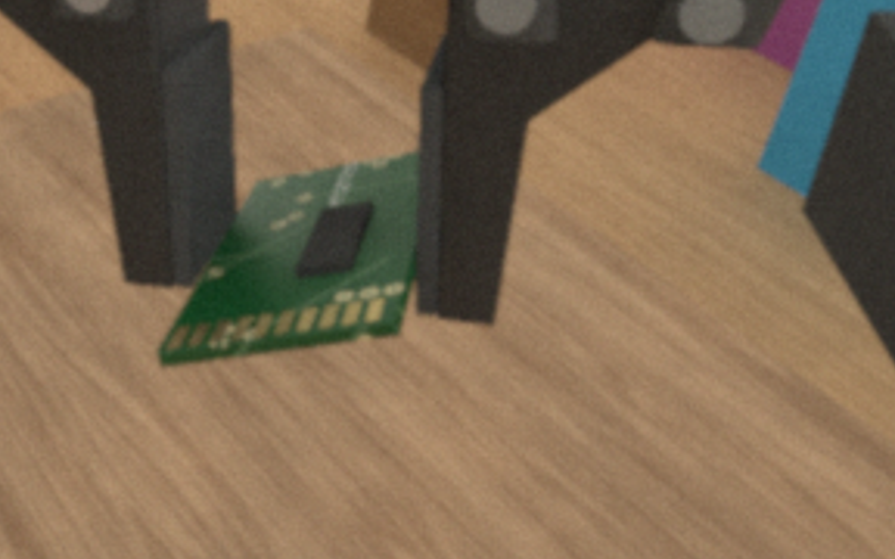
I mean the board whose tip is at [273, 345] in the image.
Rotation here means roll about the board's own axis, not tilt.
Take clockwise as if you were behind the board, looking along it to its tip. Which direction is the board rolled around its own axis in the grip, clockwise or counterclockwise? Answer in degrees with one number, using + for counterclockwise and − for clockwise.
-16
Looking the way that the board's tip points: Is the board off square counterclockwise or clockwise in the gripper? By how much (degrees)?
Clockwise, 16°
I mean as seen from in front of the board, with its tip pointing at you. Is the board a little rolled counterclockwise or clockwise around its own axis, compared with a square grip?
Counterclockwise
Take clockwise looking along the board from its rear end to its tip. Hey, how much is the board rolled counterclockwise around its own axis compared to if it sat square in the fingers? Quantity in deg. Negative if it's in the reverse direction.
-16
